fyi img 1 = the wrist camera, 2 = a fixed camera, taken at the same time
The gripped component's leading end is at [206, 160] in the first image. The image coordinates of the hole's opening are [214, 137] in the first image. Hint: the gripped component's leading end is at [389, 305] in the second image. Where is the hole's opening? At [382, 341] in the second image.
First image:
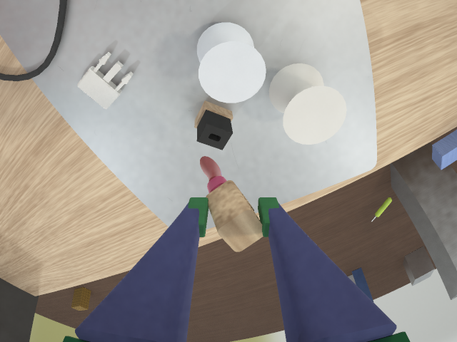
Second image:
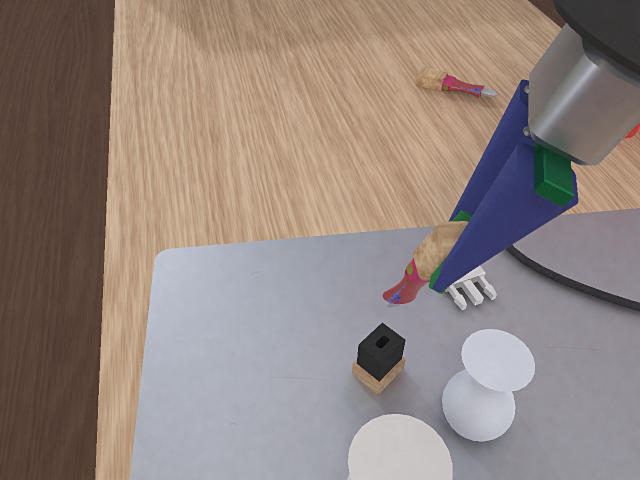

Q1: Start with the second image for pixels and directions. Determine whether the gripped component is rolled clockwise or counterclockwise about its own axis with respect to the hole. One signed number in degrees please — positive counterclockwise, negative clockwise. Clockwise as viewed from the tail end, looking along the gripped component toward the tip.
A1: -33
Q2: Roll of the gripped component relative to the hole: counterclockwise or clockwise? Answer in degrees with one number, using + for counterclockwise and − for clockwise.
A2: -33
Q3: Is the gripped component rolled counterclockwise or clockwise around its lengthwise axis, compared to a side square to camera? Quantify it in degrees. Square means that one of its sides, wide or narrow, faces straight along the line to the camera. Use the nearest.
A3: 35° clockwise
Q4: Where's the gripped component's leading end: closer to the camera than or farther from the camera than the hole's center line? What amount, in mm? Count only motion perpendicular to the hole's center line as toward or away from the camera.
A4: 7 mm farther
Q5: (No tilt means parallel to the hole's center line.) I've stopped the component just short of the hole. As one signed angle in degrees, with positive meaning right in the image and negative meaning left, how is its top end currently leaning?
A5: 18°
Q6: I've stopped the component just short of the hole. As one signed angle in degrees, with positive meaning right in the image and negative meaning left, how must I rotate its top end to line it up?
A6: -18°
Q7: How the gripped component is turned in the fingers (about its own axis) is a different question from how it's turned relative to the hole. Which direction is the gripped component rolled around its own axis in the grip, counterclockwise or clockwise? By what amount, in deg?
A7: 33° counterclockwise
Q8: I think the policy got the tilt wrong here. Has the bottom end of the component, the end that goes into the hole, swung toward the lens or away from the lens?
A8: away
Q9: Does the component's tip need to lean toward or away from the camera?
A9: It needs to lean toward the camera.
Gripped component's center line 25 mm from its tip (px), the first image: [213, 174]
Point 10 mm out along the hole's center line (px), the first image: [215, 145]
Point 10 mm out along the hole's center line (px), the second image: [383, 332]
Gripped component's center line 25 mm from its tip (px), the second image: [406, 289]
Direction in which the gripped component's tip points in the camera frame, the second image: [-0.26, 0.46, 0.85]
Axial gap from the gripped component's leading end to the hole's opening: 28 mm
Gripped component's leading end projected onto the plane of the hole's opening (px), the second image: [385, 332]
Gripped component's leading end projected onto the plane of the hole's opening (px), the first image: [205, 137]
